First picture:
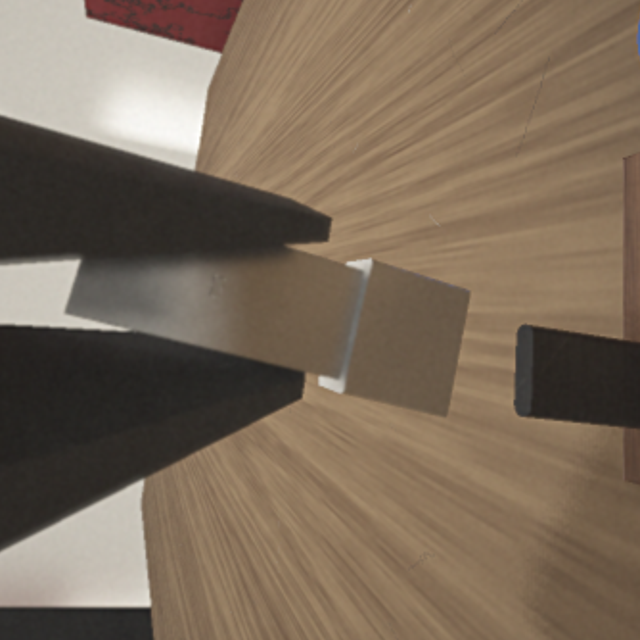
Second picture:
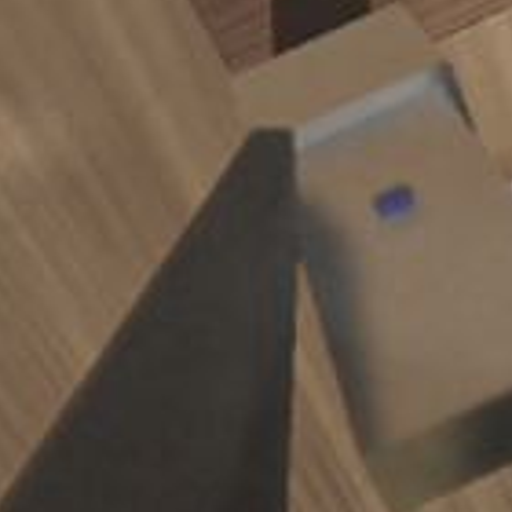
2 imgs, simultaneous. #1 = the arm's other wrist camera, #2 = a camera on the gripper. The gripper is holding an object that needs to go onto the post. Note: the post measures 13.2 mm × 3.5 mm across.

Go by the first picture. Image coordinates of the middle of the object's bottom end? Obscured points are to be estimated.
(443, 350)
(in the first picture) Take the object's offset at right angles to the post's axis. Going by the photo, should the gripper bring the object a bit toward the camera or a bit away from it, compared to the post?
A bit toward the camera, 4.2 mm.
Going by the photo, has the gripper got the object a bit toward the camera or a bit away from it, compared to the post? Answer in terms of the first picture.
A bit away from the camera, 4.2 mm.
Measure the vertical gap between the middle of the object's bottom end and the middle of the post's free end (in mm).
10.7 mm
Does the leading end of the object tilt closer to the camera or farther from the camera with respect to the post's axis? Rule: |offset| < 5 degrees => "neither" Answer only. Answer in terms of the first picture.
neither
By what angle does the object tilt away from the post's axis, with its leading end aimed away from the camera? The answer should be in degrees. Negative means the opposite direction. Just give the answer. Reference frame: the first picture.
2
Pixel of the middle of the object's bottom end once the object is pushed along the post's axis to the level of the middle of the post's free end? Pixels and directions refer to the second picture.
(324, 37)
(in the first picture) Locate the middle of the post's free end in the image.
(523, 369)
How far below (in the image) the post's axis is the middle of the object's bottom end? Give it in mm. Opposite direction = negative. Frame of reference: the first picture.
-1.2
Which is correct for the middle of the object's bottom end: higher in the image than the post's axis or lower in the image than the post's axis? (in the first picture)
higher
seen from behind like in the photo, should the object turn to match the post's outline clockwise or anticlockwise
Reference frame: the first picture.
anticlockwise
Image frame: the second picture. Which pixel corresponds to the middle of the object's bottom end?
(330, 76)
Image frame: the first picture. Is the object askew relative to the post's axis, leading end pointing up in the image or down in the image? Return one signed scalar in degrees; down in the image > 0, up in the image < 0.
7
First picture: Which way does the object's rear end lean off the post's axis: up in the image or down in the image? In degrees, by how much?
up, 7 degrees
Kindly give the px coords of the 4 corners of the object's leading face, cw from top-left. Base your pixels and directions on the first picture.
(438, 290), (472, 290), (448, 419), (414, 407)
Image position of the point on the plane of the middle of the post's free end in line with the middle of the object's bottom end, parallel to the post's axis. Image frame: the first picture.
(504, 359)
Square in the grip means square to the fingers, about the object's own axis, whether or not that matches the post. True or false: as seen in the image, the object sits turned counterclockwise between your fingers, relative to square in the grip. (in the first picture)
True
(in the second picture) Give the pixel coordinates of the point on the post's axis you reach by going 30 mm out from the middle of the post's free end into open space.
(352, 213)
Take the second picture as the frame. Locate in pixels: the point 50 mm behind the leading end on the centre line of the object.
(495, 408)
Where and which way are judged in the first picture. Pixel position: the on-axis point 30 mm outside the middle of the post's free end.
(330, 344)
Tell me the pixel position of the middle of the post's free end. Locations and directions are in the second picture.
(329, 75)
